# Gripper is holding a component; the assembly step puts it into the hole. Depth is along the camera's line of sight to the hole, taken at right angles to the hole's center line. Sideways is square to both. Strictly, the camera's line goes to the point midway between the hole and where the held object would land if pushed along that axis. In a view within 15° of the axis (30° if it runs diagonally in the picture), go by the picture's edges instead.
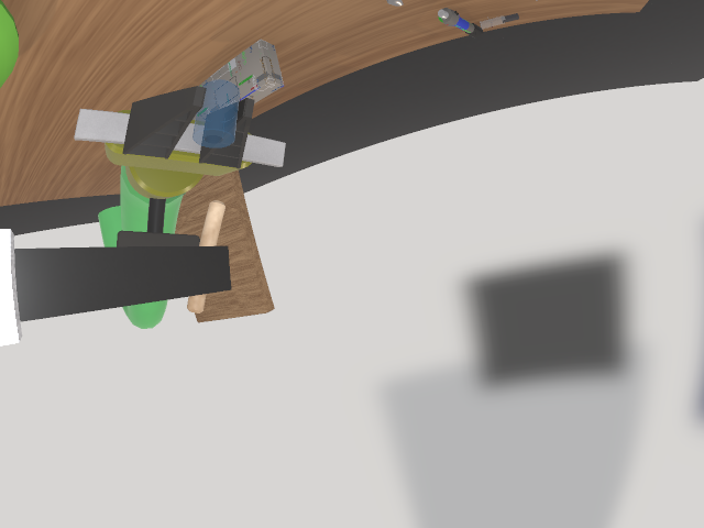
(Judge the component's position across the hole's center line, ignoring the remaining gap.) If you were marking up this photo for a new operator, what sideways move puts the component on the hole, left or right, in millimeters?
Left, 4 mm
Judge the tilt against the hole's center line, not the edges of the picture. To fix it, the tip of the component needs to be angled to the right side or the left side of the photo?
It needs to be angled to the left side.
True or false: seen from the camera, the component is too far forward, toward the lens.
True
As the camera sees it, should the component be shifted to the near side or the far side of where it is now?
the far side
